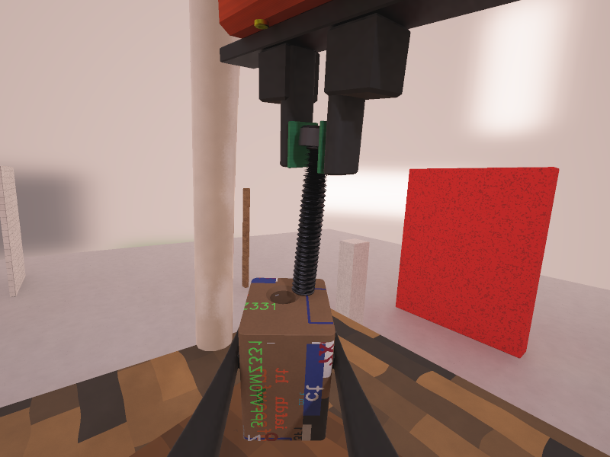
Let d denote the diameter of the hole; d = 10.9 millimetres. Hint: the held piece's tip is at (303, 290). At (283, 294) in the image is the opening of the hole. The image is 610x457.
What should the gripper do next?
Tilt the held piece's tail end 4° left and 4° closer to the camera, pivoting on its tip. Shift the held piece 8 mm left and 2 mm closer to the camera. Then slide it straight in.

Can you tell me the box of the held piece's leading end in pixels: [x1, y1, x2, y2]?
[291, 285, 314, 296]

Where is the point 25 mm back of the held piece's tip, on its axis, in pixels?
(309, 234)

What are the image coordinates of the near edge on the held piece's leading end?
(303, 296)

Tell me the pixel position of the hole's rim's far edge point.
(283, 287)

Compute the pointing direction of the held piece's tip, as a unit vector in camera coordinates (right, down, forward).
[-0.10, 0.96, 0.25]

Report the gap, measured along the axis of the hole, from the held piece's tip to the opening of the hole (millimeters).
1

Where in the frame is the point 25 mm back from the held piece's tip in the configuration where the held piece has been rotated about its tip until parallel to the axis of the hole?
(305, 235)

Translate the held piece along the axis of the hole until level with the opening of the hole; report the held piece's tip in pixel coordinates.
(302, 291)
